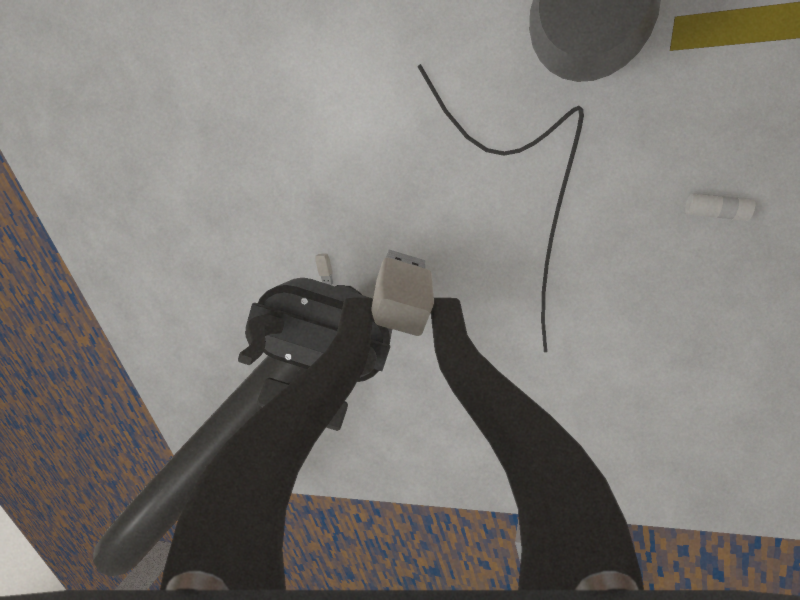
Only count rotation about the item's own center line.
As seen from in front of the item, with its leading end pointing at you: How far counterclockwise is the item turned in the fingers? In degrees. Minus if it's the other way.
17.4

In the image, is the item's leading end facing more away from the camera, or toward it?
Away

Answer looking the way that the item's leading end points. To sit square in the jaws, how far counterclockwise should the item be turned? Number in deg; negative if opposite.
17.4

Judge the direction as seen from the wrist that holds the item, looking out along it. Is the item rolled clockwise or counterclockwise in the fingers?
Clockwise

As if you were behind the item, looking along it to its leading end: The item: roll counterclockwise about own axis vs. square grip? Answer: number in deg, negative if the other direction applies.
-17.4
